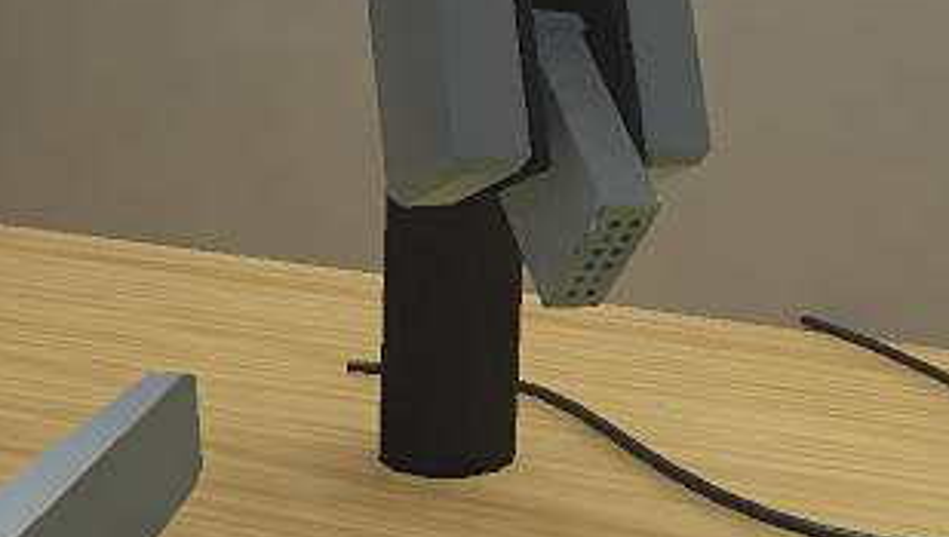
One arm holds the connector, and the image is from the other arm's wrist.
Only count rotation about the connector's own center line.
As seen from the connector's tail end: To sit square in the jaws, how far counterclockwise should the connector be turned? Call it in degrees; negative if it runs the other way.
-5
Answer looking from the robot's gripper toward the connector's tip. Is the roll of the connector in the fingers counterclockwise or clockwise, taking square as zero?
counterclockwise
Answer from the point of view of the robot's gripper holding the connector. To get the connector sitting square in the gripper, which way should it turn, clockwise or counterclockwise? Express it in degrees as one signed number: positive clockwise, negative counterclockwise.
+5
